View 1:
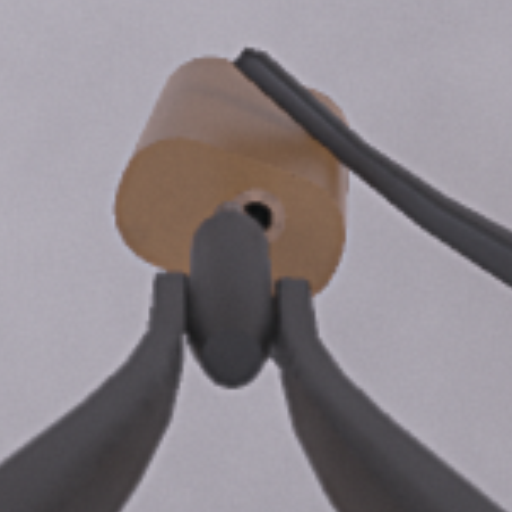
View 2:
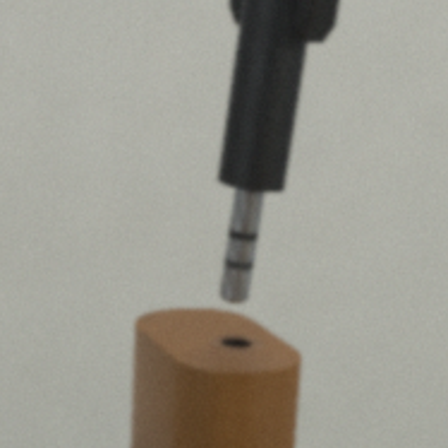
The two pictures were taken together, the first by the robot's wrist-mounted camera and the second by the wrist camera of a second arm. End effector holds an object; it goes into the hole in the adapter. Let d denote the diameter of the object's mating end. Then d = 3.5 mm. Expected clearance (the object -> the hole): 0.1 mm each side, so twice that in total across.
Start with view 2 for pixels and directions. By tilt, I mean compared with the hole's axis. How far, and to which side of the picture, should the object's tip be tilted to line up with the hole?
5° to the right
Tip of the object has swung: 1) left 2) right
1
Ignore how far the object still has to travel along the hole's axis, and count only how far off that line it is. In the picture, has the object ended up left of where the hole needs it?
Yes
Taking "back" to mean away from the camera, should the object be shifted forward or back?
forward
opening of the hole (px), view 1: (256, 217)
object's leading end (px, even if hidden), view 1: (229, 215)
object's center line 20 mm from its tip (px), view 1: (230, 265)
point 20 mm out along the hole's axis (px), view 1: (244, 276)
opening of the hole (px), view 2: (236, 343)
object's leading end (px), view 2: (233, 300)
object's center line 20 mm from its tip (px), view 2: (258, 132)
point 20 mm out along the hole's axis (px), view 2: (246, 173)
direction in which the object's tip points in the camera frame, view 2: [-0.13, 0.94, 0.31]
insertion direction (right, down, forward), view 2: [-0.05, 0.96, 0.29]
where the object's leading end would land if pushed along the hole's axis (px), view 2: (231, 335)
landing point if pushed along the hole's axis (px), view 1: (232, 204)
